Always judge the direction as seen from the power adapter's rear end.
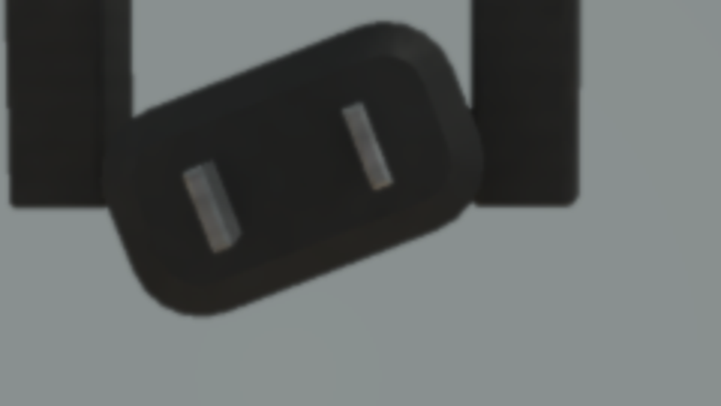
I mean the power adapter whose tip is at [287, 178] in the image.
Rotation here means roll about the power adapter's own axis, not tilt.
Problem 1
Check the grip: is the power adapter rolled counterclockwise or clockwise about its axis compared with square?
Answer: Clockwise
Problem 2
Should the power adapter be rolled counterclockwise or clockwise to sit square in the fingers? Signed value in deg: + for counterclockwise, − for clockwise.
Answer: 21
